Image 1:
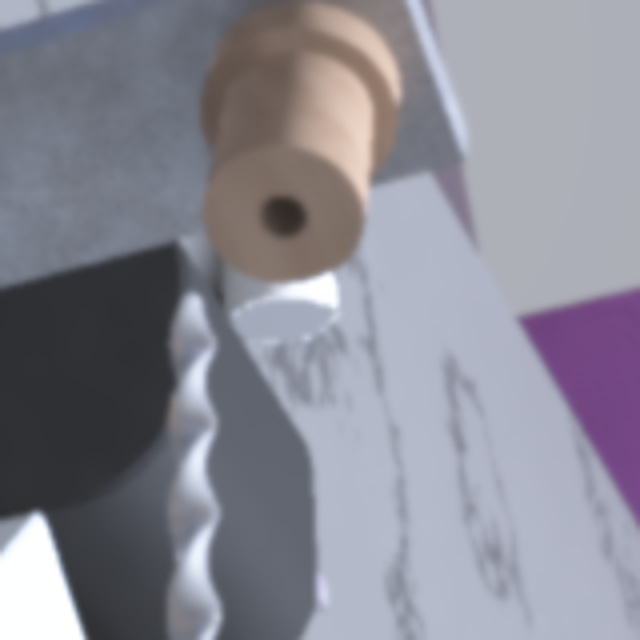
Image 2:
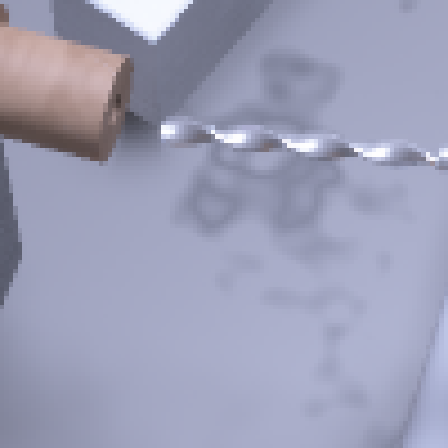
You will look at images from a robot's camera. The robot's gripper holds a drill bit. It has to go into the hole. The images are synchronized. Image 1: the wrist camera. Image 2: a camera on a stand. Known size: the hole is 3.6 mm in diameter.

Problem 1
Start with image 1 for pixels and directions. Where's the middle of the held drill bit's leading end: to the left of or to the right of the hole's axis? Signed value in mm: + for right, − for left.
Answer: -5.2
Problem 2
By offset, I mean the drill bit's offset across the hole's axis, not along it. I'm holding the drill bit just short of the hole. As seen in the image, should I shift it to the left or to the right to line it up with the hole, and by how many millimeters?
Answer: To the right, 5.2 mm
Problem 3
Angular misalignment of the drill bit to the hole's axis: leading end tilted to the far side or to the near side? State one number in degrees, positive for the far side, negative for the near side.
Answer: -4
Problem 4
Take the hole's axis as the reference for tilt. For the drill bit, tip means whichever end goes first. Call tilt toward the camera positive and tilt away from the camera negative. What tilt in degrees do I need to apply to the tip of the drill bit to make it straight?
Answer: -4°
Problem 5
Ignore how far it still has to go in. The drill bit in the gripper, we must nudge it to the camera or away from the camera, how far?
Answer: To the camera, 6.6 mm.
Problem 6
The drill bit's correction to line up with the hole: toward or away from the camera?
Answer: Toward
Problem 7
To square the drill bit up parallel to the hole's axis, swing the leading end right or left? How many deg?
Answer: Right, 8°
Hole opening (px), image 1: (283, 216)
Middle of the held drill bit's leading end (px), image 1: (193, 309)
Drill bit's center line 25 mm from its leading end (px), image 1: (193, 581)
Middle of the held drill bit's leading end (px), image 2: (163, 130)
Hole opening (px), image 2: (115, 110)
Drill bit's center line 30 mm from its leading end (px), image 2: (433, 157)
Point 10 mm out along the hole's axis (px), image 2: (205, 133)
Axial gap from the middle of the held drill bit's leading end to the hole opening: 4.0 mm
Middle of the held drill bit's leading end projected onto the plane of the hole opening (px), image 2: (128, 120)
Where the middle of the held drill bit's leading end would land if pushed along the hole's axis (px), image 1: (199, 277)
